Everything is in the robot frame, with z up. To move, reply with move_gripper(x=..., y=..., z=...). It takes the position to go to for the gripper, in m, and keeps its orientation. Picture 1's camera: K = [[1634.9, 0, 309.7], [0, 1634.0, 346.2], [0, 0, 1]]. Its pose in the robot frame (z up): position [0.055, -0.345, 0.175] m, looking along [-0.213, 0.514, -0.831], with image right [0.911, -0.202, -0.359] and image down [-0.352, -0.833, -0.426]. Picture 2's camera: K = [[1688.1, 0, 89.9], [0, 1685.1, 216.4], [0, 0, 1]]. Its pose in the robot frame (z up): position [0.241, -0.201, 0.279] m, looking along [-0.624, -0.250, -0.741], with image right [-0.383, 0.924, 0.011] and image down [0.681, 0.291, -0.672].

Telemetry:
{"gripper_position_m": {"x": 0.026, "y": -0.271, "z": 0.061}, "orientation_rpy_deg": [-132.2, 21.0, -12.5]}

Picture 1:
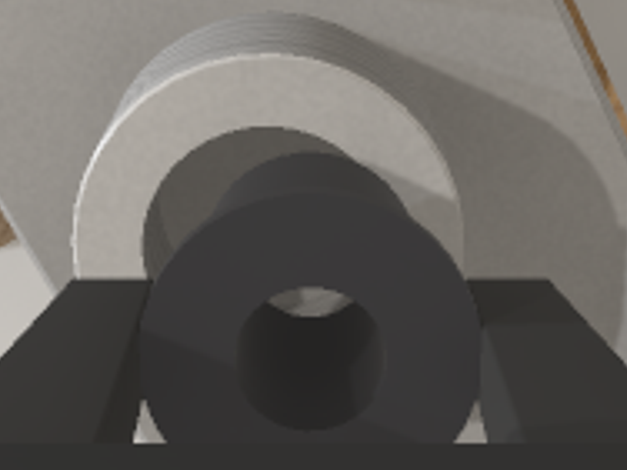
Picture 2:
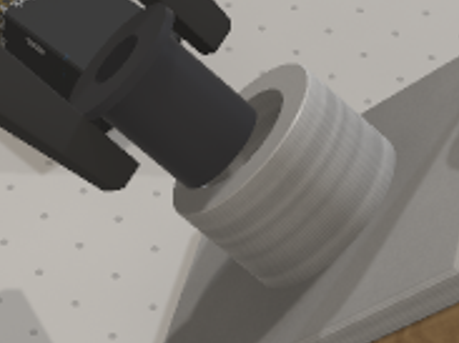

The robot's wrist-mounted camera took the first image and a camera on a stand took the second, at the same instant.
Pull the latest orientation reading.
[-132.2, 21.0, -12.5]
